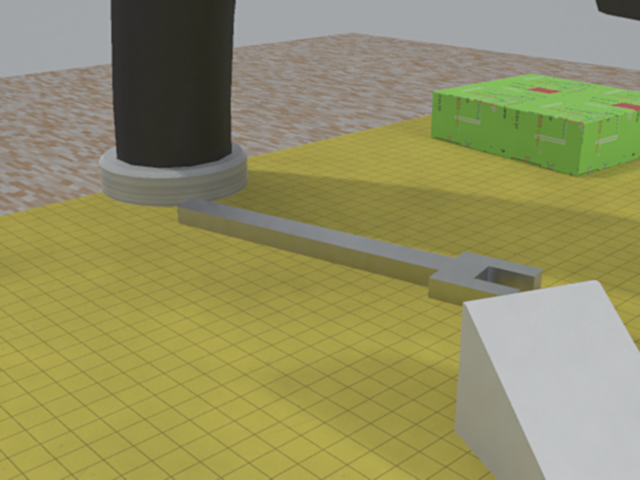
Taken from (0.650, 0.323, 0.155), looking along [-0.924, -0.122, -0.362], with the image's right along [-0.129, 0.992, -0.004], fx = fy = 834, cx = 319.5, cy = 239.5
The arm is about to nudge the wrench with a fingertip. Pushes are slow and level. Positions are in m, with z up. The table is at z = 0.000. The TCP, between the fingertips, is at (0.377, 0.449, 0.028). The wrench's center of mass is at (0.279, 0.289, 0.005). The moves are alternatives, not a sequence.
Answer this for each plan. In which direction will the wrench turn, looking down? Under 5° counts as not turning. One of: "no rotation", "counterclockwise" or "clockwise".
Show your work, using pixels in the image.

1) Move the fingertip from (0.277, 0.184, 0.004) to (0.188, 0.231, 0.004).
Center of mass: (350, 250)
Path: (141, 240) to (267, 189)
Looking along the push, its line passes 0.094 m left of the center of mass.
Pushing on the left turns it clockwise.
Answer: clockwise

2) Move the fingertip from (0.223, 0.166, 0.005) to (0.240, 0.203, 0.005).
Center of mass: (350, 250)
Path: (142, 202) to (198, 215)
The line of the push goes through the center of mass.
That leaves almost no lever to turn it.
Answer: no rotation

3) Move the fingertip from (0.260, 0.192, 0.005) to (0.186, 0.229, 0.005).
Center of mass: (350, 250)
Path: (166, 226) to (264, 186)
Looking along the push, its line passes 0.095 m left of the center of mass.
Pushing on the left turns it clockwise.
Answer: clockwise

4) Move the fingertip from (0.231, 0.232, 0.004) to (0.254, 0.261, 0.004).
Center of mass: (350, 250)
Path: (254, 213) to (301, 230)
Looking along the push, its line passes 0.003 m left of the center of mass.
That leaves almost no lever to turn it.
Answer: no rotation

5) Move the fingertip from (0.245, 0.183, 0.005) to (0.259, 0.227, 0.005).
Center of mass: (350, 250)
Path: (159, 217) to (234, 230)
Looking along the push, its line passes 0.001 m left of the center of mass.
That leaves almost no lever to turn it.
Answer: no rotation

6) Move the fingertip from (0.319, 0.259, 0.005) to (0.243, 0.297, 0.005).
Center of mass: (350, 250)
Path: (274, 280) to (372, 224)
Looking along the push, its line passes 0.009 m left of the center of mass.
Pushing on the left turns it clockwise.
Answer: clockwise
